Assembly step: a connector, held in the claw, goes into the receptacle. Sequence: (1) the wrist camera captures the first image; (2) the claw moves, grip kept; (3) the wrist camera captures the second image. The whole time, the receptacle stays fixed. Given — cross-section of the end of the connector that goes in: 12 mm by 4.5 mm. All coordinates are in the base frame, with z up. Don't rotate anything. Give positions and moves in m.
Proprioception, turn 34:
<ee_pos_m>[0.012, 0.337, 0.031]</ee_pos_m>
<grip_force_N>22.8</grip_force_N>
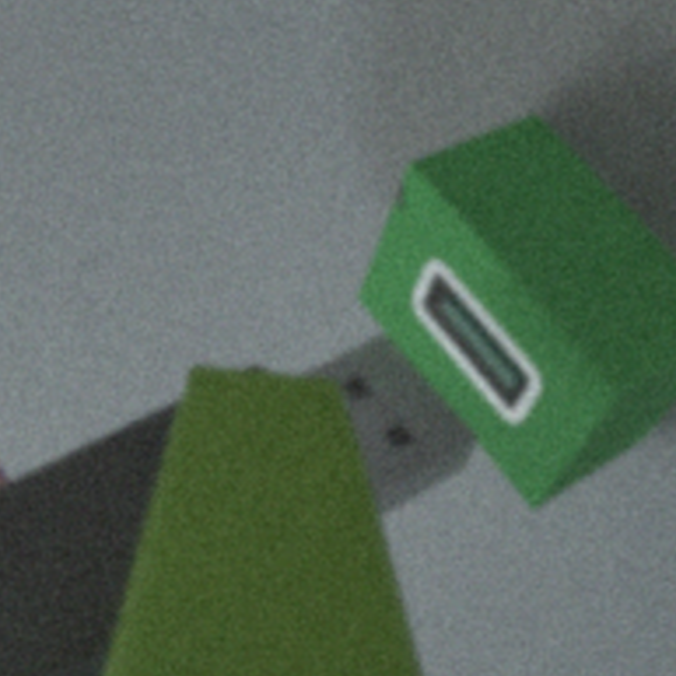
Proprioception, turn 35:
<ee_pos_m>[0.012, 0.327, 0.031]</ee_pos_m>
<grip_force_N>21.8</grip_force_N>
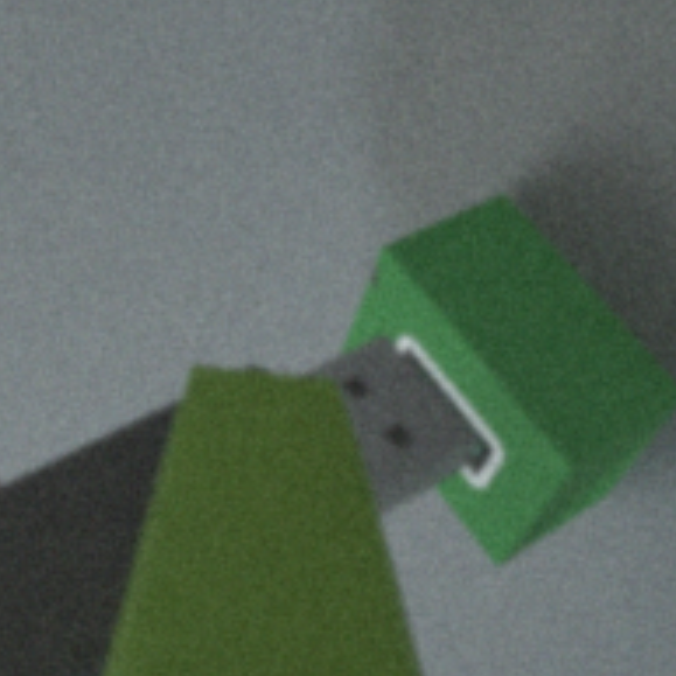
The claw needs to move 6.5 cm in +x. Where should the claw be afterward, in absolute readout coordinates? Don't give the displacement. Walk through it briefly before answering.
Now at [0.012, 0.327, 0.031]
Move by [0.065, 0.000, 0.000]
x: 0.012 + 0.065 = 0.077
y: 0.327 + 0.000 = 0.327
z: 0.031 + 0.000 = 0.031
=> [0.077, 0.327, 0.031]
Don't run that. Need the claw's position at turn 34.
[0.012, 0.337, 0.031]
